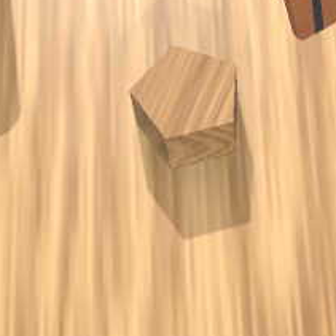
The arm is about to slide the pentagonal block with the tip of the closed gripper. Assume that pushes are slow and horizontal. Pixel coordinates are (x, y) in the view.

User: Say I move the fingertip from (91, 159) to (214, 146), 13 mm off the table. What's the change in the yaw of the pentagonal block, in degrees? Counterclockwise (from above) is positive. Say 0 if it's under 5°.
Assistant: 47
